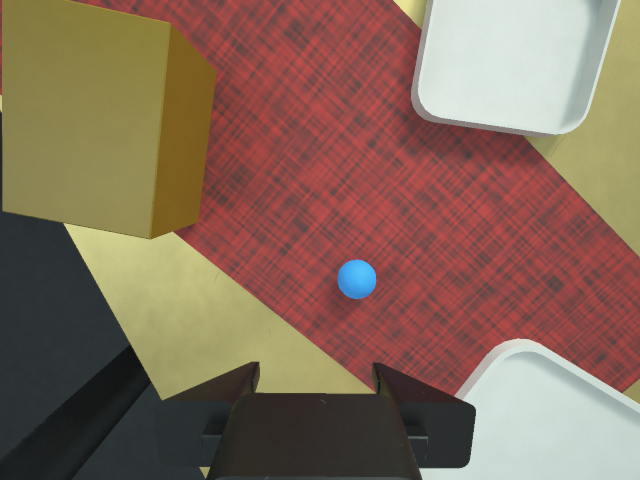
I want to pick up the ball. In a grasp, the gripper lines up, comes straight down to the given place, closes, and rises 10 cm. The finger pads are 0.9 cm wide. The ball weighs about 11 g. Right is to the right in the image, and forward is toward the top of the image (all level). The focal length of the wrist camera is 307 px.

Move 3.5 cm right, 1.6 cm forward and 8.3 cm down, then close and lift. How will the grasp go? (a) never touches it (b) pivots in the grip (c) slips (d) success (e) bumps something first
a

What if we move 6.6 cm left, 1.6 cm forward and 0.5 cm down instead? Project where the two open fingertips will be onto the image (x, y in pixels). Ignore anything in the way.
[137, 337] and [249, 338]

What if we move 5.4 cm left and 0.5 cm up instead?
[152, 374] and [268, 375]

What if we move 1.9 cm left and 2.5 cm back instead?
[226, 409] and [335, 409]

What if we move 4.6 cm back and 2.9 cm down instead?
[270, 404] and [362, 405]

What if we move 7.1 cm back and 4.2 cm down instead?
[274, 422] and [358, 422]

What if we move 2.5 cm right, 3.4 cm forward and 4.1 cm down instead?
[307, 282] and [401, 283]

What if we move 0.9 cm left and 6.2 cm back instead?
[248, 465] and [352, 466]
